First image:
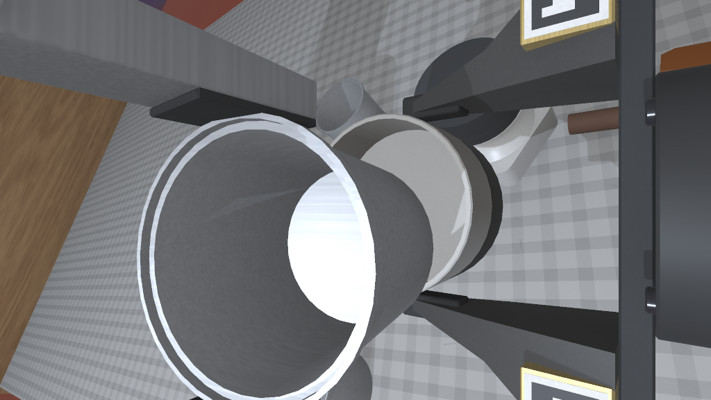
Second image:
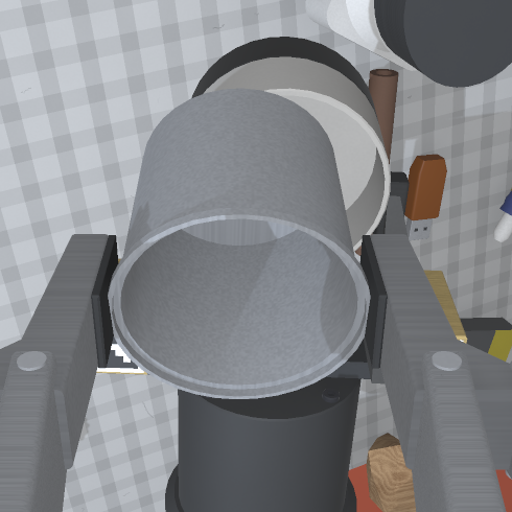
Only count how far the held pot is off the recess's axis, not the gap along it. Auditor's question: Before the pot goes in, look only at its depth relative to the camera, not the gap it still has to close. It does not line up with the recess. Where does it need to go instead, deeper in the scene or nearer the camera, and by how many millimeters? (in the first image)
Nearer the camera, 7.4 mm
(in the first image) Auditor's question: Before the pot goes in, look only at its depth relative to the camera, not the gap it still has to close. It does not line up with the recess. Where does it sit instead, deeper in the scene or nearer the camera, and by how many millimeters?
Deeper in the scene, 7.4 mm
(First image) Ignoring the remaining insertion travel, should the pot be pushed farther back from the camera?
No.
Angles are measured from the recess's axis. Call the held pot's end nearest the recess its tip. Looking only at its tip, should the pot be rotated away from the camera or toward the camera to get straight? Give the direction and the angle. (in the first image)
Toward the camera, 8°
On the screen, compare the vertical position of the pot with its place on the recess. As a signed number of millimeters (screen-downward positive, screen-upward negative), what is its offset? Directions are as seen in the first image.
+10.3 mm
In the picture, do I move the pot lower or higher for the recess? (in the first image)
Move it higher in the picture.
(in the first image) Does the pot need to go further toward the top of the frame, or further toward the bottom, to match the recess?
Further toward the top
